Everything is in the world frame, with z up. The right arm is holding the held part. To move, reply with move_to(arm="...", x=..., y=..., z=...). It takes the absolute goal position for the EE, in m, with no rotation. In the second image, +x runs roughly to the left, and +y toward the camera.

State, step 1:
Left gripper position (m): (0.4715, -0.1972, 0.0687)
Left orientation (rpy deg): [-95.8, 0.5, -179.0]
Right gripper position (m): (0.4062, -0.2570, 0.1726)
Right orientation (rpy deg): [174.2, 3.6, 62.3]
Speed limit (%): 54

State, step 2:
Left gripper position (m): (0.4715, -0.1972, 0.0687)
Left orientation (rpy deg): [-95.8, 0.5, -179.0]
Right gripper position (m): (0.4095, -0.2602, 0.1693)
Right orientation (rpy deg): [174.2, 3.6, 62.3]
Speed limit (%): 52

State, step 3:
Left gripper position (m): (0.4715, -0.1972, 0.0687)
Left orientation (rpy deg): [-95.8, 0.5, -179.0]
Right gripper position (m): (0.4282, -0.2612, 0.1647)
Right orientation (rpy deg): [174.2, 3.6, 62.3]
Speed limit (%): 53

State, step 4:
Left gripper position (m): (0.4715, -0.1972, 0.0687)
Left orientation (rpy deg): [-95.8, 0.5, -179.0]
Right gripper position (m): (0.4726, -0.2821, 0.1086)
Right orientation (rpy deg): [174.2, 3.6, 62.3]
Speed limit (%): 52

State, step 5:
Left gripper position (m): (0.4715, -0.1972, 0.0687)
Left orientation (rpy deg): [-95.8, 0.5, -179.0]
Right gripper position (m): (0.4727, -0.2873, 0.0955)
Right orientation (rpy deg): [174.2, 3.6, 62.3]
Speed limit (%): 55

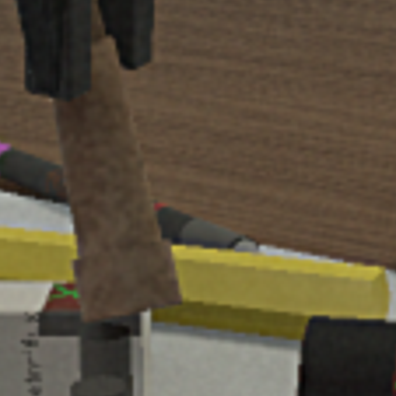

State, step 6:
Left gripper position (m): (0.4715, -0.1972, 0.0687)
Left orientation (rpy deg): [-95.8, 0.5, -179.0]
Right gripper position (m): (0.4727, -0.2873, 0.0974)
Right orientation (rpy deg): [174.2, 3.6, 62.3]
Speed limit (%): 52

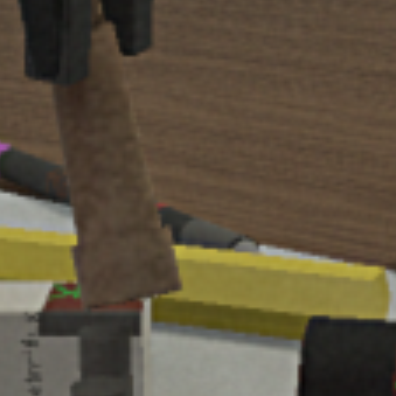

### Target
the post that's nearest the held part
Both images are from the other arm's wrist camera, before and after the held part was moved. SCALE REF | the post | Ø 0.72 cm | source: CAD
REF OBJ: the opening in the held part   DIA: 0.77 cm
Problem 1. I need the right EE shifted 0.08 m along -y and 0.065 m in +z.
move_to(arm="right", x=0.4727, y=-0.3673, z=0.1624)
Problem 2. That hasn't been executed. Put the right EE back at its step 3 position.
move_to(arm="right", x=0.4282, y=-0.2612, z=0.1647)
